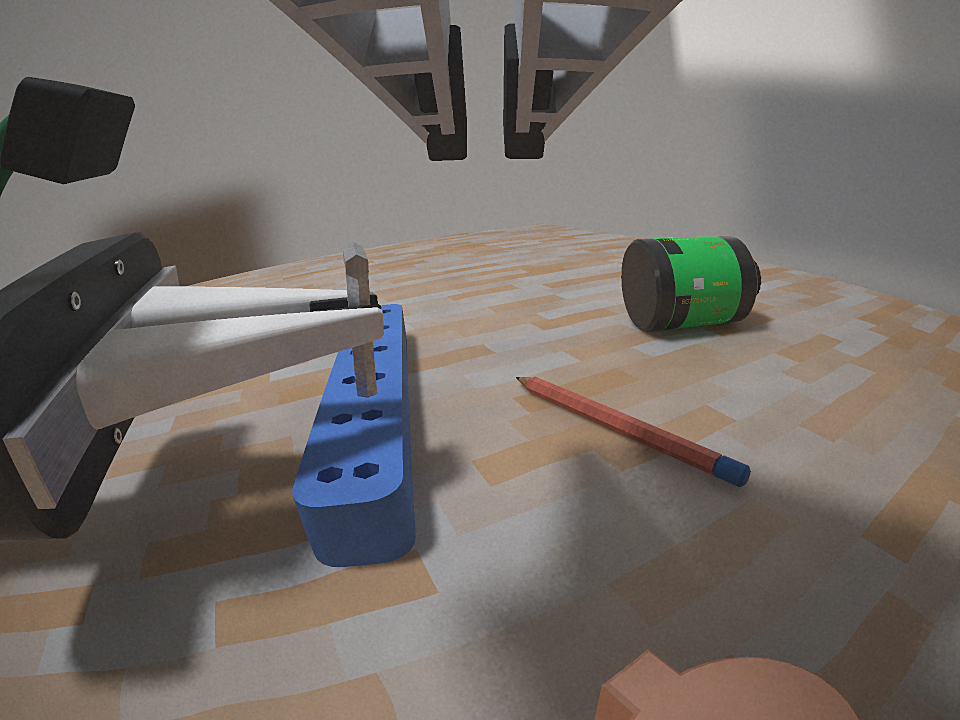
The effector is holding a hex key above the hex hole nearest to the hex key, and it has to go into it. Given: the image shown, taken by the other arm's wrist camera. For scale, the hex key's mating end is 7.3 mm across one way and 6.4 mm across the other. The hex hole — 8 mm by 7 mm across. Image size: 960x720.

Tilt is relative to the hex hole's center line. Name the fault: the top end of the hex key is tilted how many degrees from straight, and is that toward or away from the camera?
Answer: 5.8 degrees toward the camera

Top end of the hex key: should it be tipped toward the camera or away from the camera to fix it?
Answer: away

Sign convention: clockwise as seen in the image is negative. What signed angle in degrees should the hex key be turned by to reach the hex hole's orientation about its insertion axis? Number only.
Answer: -9.0

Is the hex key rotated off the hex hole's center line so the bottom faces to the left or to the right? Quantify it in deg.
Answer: 4.5° left

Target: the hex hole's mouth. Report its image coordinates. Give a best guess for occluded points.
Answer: (371, 414)

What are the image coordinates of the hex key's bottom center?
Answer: (366, 392)

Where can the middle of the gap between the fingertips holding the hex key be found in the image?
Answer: (379, 313)

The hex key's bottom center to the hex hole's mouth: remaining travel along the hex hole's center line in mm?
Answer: 8.0 mm

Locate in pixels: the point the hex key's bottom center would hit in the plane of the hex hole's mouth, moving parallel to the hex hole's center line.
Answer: (371, 415)

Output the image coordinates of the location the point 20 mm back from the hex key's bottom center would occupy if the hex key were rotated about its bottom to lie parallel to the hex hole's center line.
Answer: (355, 333)
